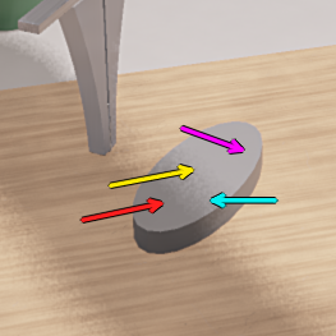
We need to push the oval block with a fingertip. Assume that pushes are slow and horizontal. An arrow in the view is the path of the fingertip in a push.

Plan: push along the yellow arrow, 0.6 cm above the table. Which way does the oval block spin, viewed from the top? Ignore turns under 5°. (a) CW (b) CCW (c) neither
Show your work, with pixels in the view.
The push goes from [110, 185] to [190, 170].
In the view, it goes mostly right.
The center of mass is at [200, 183].
The push's line passes above the center of mass.
Pushing right, above the center of mass, turns it clockwise.
Answer: a
